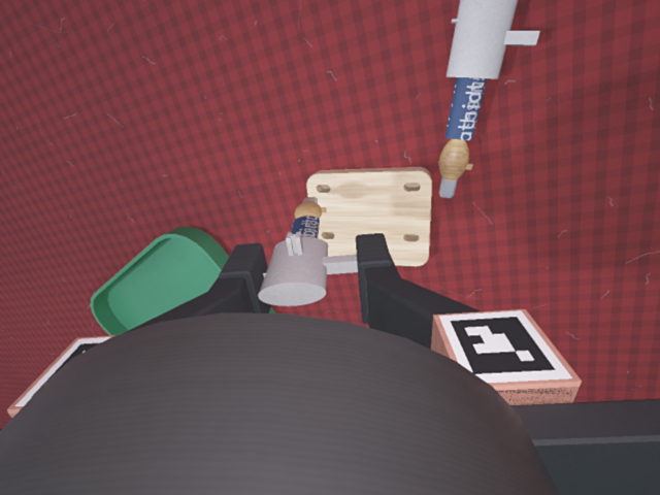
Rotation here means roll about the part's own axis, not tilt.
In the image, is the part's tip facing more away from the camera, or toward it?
away
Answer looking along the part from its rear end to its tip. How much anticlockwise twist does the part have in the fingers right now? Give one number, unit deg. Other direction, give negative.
0
